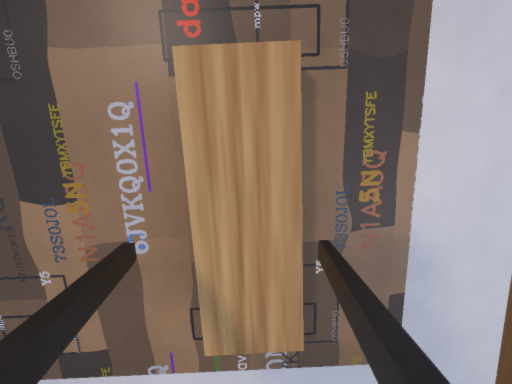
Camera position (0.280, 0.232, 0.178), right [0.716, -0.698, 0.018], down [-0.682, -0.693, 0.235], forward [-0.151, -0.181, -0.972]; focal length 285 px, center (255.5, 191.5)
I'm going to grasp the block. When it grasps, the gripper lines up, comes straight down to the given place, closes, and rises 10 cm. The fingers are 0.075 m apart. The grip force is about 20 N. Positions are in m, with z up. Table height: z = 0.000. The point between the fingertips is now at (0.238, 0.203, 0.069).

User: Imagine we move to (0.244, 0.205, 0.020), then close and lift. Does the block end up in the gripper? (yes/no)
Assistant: yes

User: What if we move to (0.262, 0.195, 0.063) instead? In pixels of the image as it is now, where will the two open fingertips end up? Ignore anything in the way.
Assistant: (193, 220) and (370, 218)
